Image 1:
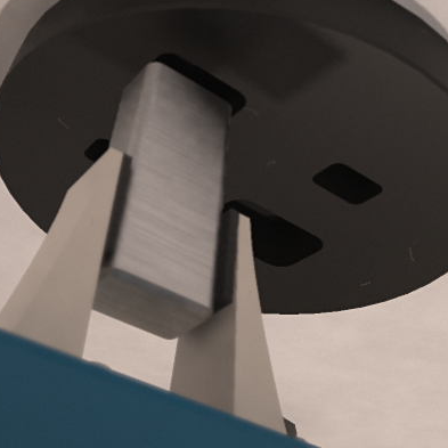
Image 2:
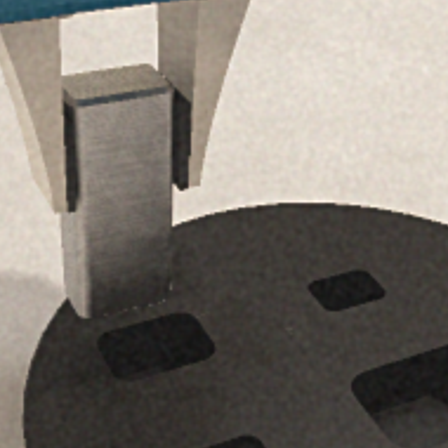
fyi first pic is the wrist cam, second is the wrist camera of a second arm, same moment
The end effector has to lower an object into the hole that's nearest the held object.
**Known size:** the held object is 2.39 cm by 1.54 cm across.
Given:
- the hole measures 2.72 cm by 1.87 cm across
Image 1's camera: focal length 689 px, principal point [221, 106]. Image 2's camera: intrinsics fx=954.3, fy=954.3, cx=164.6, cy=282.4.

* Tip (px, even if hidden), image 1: [177, 97]
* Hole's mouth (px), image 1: [191, 92]
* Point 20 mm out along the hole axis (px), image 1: [176, 151]
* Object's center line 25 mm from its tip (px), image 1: [164, 178]
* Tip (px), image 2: [117, 295]
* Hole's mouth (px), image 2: [156, 345]
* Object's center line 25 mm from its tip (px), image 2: [116, 207]
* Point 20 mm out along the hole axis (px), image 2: [156, 283]
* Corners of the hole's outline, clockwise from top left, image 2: [91, 336], [190, 308], [221, 355], [118, 386]
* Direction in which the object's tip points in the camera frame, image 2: [-0.01, 0.82, 0.57]
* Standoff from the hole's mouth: 12.0 mm
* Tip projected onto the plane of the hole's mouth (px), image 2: [118, 331]
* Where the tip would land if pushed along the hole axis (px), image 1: [186, 63]
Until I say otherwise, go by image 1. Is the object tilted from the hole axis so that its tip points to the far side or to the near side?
Far side
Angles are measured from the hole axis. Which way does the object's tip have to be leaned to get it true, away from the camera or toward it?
Toward
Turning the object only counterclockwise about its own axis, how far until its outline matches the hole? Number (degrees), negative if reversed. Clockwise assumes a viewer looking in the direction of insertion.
1
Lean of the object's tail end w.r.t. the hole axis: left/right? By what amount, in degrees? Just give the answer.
4 degrees right
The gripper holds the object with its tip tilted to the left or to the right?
The tip is tilted to the left.
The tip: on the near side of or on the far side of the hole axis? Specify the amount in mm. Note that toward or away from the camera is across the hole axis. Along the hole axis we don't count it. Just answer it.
10.2 mm to the near side
